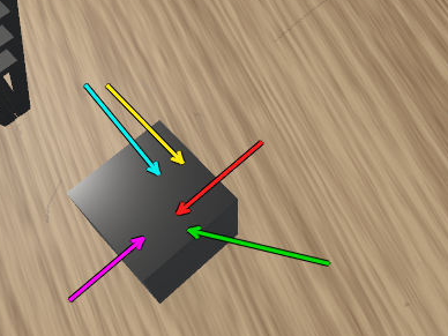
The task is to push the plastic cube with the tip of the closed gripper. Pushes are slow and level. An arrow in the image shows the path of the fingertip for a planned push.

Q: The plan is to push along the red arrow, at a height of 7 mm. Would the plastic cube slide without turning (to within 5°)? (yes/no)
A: yes
